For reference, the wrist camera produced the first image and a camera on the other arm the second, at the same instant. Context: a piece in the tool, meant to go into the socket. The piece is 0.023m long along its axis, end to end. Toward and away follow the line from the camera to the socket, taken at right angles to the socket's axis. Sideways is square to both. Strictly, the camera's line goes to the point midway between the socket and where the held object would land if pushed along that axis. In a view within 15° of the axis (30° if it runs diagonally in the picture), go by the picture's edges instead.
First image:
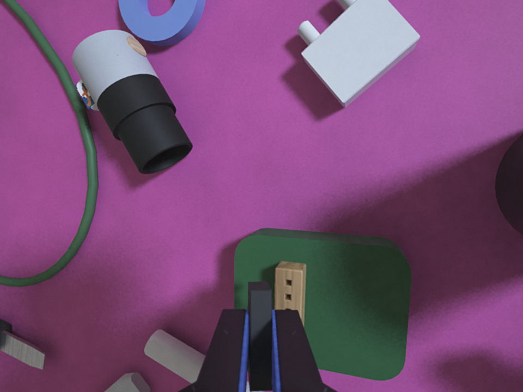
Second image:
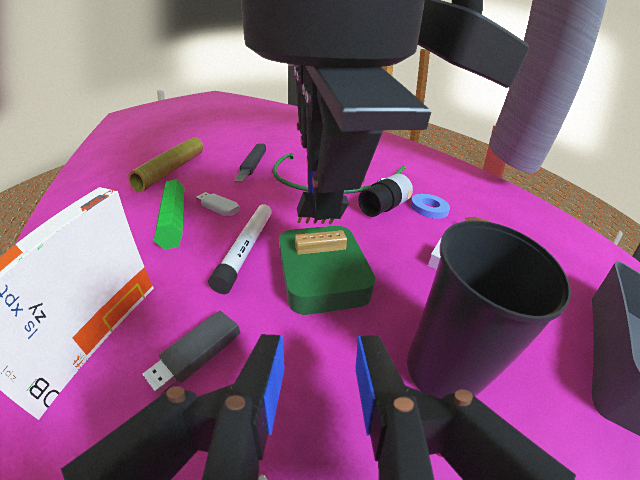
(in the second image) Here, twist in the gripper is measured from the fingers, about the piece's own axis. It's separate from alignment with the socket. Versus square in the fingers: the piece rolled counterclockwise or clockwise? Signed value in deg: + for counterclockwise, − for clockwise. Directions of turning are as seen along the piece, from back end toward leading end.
1
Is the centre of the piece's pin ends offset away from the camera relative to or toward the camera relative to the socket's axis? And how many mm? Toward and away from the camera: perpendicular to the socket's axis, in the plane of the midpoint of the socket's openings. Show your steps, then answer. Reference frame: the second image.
The second image: leading end at (314, 222), socket at (321, 236)
The first image: leading end at (255, 317), socket at (287, 311)
Let g be the gap along the axis, d the offset away from the second image's camera, and s the offset to the right in the second image
s ≈ -4.1 mm
In the second image it looks 8.3 mm out along the axis: 0.83 g + 0.56 d + 0.01 s = 8.3
In the first image it looks -8.8 mm across the axis (right is positive): -0.99 d - 0.15 s = -8.8
Solving: g = 3.6 mm, d = 9.5 mm
Answer: Away, 9.5 mm
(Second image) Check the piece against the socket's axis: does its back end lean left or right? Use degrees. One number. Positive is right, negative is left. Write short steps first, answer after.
Leading end at (314, 222)
10 mm back along its center line: (319, 212)
If it were straight, that would be at (314, 208)
The difference has a component of 4.8 px right
At about 1.7 px/mm, that's 4.8 / 1.7 = 2.8 mm
Its back end leans asin(2.8 / 10) = 16° that way, so its leading end points left
Answer: 16
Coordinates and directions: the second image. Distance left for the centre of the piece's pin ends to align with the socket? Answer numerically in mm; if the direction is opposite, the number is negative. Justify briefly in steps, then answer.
Leading end at (314, 222), socket at (321, 236)
Gap along the axis ≈ 3.6 mm
Pushed straight in, it lands at (314, 227)
Its miss has a component of 6.8 px left
Scale that way ≈ 1.65 px/mm
Offset = 6.8 / 1.65 = 4.1 mm
Answer: -4.1
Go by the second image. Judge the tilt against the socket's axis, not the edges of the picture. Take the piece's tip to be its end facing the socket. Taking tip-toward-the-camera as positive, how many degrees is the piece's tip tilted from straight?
-18 degrees
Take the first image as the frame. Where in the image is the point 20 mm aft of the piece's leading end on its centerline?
(260, 336)
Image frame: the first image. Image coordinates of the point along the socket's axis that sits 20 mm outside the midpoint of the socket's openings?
(272, 343)
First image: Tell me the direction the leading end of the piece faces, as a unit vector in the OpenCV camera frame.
[-0.08, 0.10, 0.99]
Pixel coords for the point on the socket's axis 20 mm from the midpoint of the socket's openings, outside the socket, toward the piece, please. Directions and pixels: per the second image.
(322, 206)
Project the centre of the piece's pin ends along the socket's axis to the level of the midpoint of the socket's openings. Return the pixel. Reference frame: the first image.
(258, 312)
